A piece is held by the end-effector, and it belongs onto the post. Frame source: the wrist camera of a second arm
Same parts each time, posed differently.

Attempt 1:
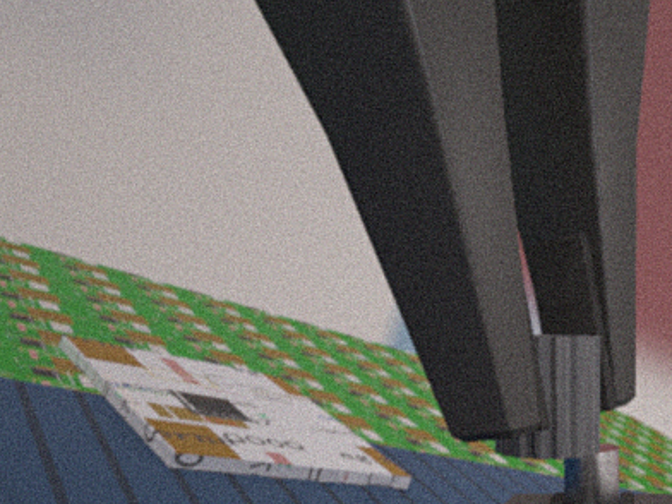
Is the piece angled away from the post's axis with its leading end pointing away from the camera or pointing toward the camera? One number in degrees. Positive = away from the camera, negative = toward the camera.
-2
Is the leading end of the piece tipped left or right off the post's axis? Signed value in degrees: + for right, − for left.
-1
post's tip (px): (590, 447)
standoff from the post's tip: 0.4 mm

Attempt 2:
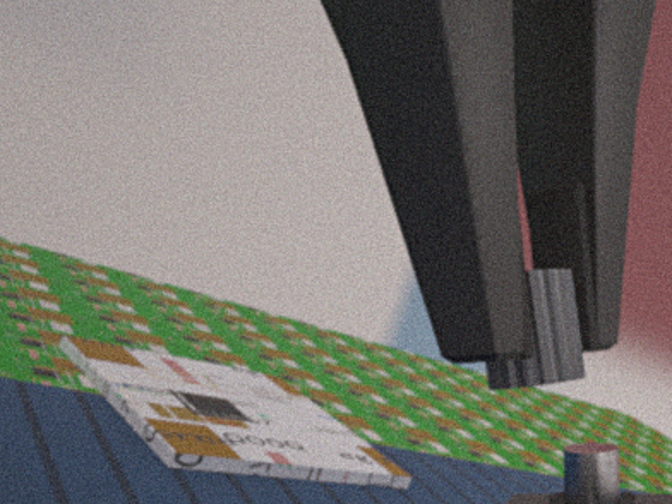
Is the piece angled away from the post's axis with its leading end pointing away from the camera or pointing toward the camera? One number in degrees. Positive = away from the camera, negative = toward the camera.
-4
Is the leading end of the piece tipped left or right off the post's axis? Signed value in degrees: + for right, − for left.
7
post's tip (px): (590, 447)
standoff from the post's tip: 9.5 mm

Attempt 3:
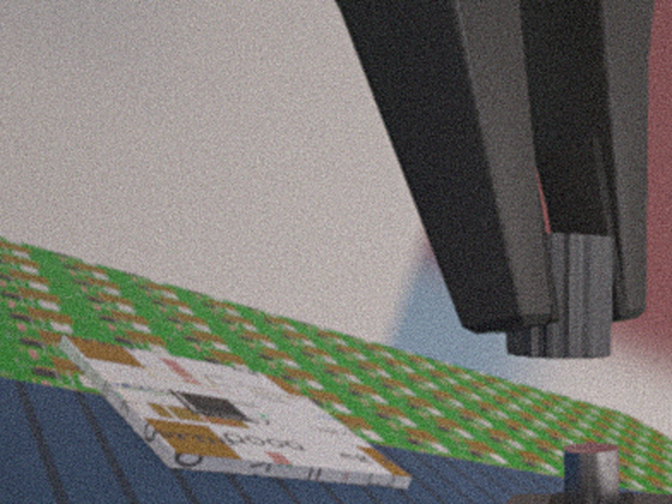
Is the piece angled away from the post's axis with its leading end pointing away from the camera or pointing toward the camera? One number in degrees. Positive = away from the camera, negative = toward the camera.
1
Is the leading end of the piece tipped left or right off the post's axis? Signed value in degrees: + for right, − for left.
-2
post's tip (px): (590, 447)
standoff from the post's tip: 15.0 mm

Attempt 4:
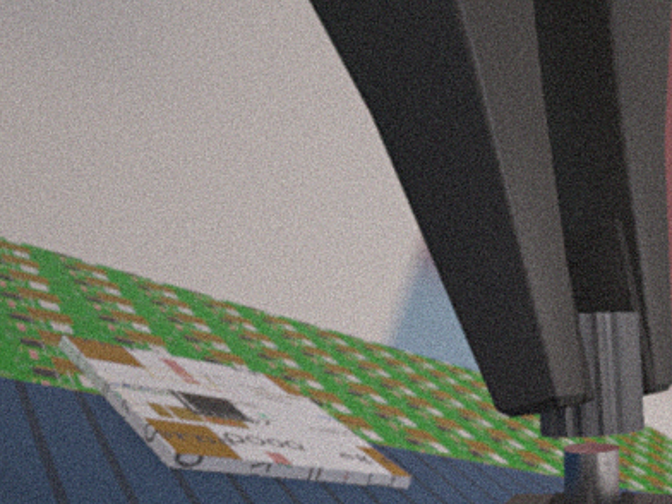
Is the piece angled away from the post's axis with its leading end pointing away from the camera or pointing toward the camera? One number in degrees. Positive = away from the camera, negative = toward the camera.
-5
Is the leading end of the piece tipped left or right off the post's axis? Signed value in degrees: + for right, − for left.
3
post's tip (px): (590, 447)
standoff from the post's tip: 3.3 mm

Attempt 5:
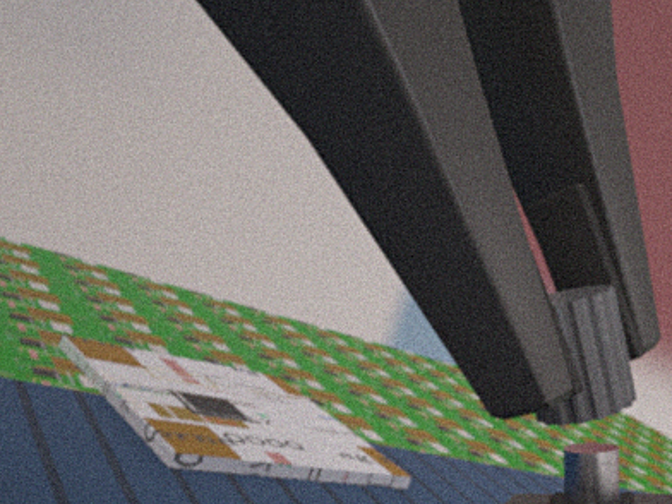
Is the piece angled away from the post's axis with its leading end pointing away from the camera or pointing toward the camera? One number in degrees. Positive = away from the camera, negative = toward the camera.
7
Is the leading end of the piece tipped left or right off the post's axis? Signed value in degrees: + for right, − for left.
11
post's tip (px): (590, 447)
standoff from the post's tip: 6.5 mm

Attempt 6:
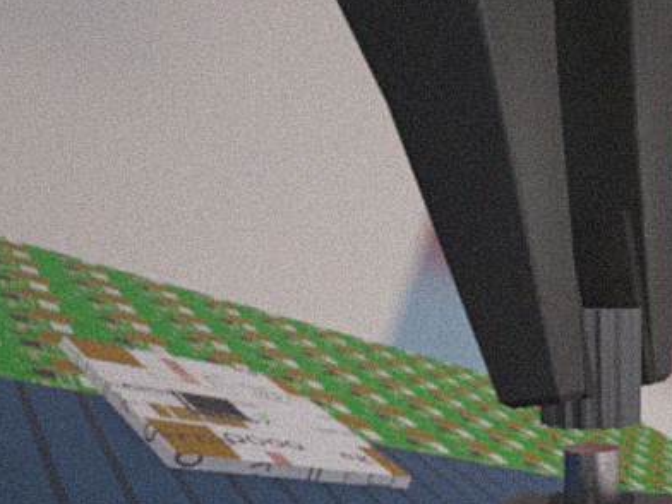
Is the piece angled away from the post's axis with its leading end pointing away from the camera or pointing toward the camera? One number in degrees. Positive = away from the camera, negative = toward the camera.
0
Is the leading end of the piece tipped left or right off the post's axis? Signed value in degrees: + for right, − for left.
0
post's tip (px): (590, 447)
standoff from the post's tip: 4.2 mm

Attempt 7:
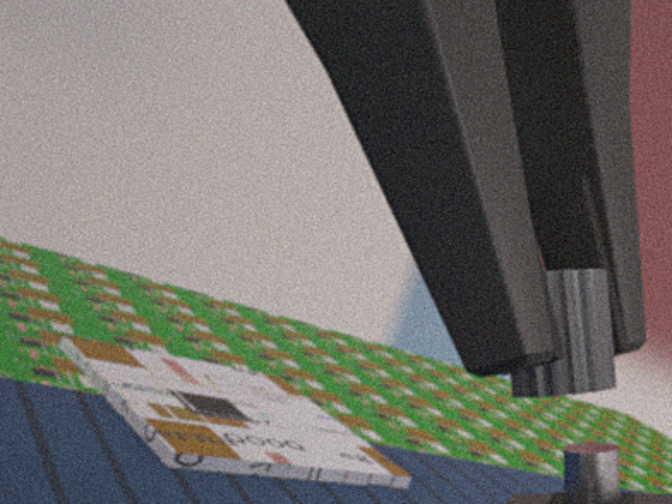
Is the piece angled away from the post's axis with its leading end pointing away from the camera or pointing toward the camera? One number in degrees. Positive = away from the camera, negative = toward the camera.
-3
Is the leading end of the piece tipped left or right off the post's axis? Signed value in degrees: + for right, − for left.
5
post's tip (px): (590, 447)
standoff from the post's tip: 9.4 mm

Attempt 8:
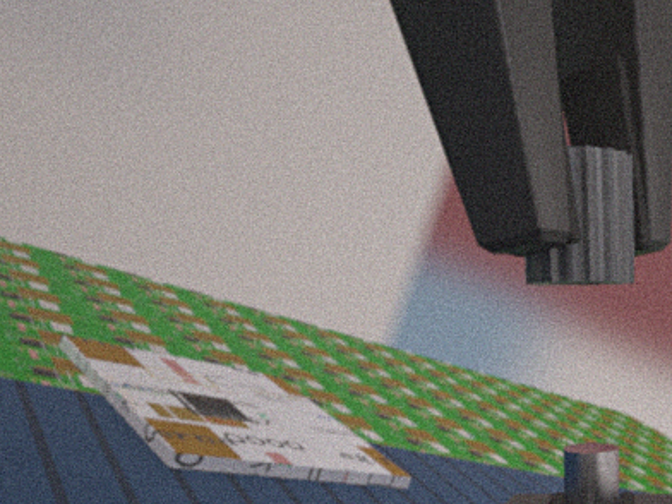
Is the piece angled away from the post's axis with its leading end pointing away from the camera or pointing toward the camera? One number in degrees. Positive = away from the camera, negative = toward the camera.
-2
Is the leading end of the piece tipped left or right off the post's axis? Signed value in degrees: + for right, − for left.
1
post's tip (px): (590, 447)
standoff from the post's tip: 25.6 mm
